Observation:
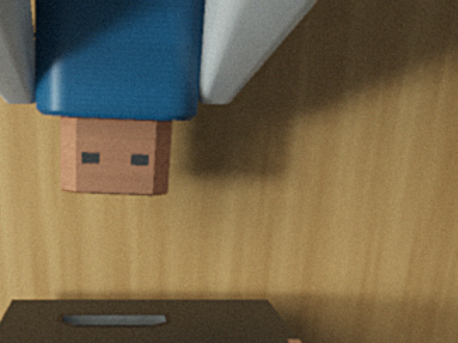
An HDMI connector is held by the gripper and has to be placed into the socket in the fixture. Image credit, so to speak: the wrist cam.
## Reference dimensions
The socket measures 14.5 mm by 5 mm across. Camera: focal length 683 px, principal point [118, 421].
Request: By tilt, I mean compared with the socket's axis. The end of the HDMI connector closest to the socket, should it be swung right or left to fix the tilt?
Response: It should be swung right.
